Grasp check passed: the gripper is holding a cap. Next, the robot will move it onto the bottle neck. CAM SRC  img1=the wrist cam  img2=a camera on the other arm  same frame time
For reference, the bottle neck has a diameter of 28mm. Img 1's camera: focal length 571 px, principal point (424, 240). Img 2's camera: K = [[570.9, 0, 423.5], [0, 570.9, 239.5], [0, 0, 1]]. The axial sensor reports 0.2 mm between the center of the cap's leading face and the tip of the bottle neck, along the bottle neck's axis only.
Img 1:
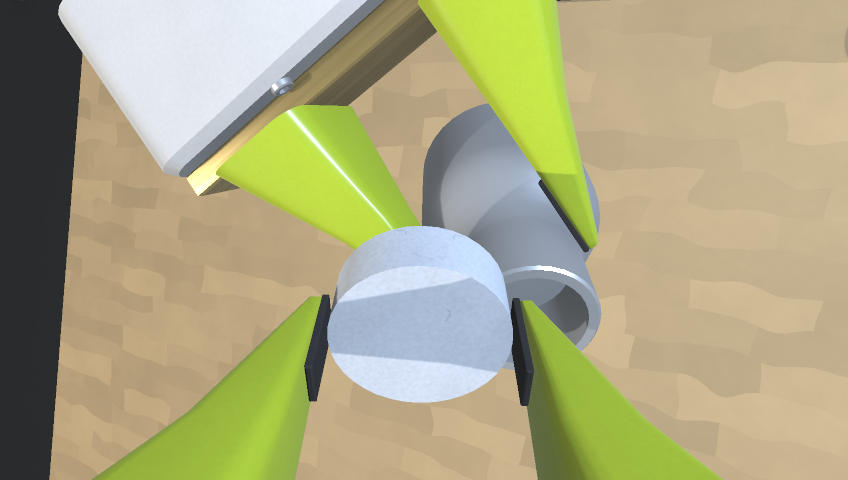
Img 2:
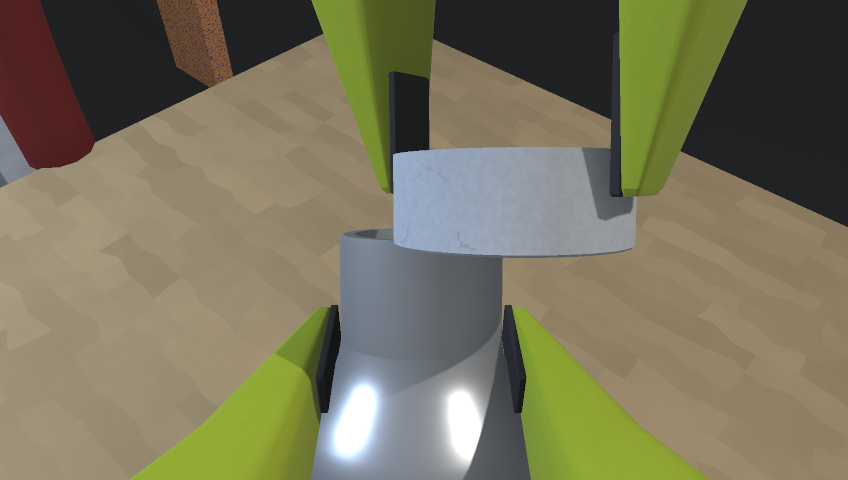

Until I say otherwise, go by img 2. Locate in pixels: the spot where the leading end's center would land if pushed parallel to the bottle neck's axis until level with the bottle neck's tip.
(510, 244)
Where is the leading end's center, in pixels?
(510, 243)
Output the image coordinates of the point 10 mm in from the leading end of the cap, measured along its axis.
(511, 171)
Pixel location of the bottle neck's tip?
(421, 233)
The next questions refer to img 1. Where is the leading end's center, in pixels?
(421, 296)
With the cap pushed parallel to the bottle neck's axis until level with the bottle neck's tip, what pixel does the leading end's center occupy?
(421, 295)
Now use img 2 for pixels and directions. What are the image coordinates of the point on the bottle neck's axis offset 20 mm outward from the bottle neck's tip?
(421, 115)
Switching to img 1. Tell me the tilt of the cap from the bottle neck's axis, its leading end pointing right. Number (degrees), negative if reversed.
0
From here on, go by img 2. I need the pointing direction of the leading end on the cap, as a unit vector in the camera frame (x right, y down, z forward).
[0.00, 1.00, 0.09]
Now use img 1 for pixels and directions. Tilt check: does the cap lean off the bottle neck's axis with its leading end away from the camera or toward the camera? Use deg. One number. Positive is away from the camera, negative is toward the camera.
0
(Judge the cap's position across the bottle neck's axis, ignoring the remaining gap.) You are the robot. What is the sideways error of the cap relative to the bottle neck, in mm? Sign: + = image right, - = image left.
-20.8 mm
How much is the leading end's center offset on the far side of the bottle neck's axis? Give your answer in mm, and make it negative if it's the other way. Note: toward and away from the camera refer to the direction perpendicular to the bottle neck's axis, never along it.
-9.8
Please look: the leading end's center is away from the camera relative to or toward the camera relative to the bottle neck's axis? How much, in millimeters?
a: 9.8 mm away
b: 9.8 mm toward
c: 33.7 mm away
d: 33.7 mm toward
b
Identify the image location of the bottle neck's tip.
(530, 323)
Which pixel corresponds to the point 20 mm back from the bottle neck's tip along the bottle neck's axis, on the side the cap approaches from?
(547, 403)
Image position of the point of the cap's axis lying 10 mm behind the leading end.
(420, 331)
